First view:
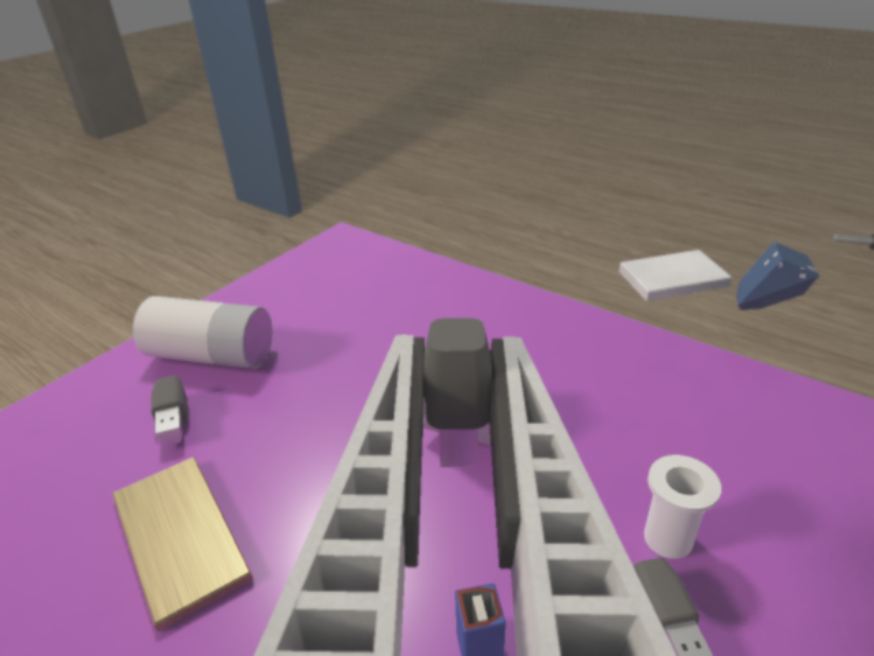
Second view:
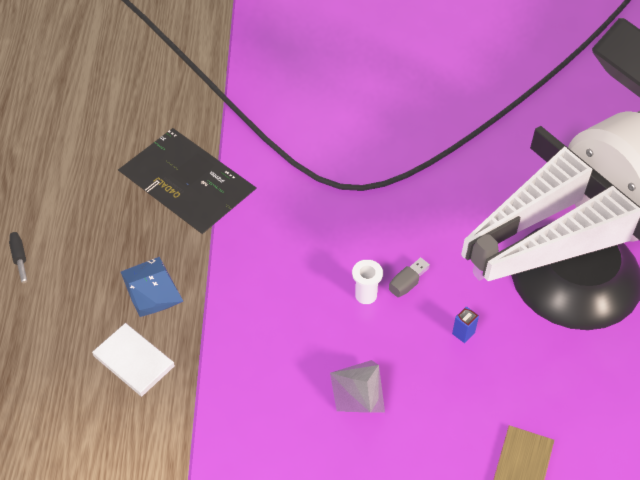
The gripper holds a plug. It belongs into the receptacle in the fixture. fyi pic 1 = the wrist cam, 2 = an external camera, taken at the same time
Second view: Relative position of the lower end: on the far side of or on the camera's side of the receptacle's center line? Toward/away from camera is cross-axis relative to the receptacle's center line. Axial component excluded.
Camera's side
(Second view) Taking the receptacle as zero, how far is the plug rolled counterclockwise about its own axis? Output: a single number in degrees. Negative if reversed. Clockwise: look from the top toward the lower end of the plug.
-11
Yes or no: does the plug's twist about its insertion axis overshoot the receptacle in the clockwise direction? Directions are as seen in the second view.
Yes
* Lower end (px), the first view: (458, 452)
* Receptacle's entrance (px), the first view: (479, 605)
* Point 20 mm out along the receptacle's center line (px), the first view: (479, 557)
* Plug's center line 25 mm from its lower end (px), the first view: (457, 355)
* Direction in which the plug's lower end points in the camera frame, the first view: [0.03, 0.80, 0.59]
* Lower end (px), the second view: (480, 273)
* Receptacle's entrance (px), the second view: (467, 316)
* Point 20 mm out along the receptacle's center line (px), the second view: (471, 298)
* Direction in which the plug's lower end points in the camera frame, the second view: [0.00, 0.60, 0.80]
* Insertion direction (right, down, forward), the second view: [0.00, 0.59, 0.81]
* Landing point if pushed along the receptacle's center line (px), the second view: (469, 322)
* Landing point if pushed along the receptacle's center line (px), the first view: (462, 599)
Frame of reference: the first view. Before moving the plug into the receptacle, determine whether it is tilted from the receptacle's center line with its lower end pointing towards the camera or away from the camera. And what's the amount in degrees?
Away, 1 degree
